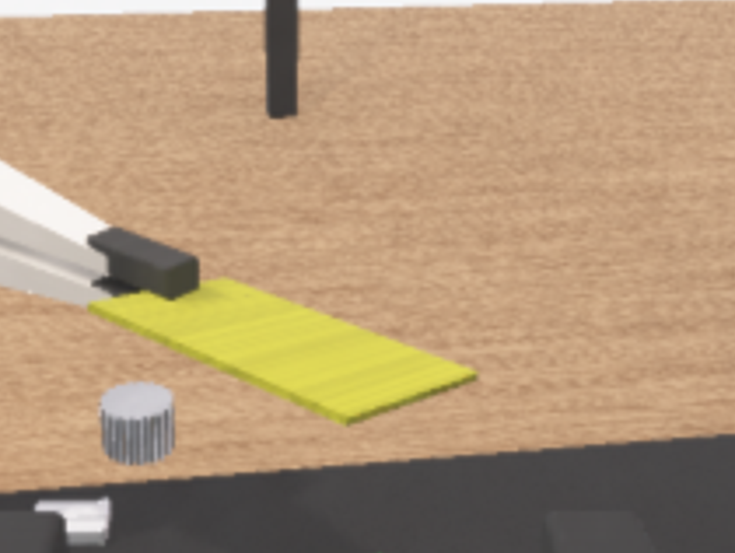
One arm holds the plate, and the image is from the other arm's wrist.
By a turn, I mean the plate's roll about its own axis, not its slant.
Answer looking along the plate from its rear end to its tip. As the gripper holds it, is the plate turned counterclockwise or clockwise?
counterclockwise

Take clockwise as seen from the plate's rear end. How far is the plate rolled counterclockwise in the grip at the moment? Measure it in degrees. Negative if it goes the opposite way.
12

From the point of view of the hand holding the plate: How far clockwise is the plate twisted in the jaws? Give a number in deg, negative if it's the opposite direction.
-12

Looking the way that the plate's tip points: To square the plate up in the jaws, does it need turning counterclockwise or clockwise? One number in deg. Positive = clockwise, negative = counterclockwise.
12
